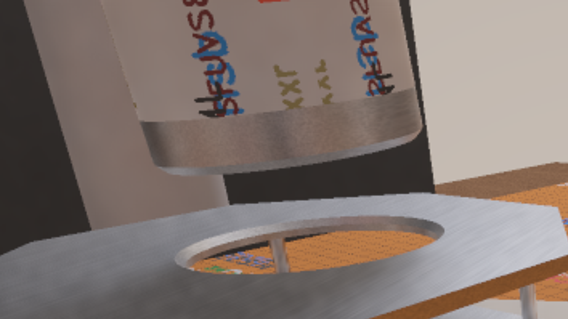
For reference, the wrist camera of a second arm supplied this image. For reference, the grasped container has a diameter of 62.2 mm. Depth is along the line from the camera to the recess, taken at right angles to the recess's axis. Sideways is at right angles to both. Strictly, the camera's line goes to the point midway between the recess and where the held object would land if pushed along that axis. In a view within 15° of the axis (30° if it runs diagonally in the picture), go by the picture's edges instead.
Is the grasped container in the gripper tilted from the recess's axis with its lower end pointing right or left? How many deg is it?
3° right
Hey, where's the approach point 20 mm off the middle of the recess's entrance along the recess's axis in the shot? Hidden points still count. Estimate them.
(299, 162)
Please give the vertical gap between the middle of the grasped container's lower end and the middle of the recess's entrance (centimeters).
2.4
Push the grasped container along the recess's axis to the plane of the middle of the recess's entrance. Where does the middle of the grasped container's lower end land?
(314, 248)
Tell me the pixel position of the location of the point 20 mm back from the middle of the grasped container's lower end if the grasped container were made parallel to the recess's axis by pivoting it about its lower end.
(278, 62)
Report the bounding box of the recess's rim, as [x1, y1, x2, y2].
[183, 217, 436, 271]
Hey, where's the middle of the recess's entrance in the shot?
(314, 241)
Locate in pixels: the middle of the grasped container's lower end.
(295, 151)
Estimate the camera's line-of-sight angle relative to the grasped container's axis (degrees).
84
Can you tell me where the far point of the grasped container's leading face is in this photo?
(293, 139)
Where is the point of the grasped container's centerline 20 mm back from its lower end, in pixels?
(272, 62)
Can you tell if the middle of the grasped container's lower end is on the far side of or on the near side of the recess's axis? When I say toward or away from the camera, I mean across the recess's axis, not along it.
near side
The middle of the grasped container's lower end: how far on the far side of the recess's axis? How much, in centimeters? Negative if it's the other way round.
-0.9
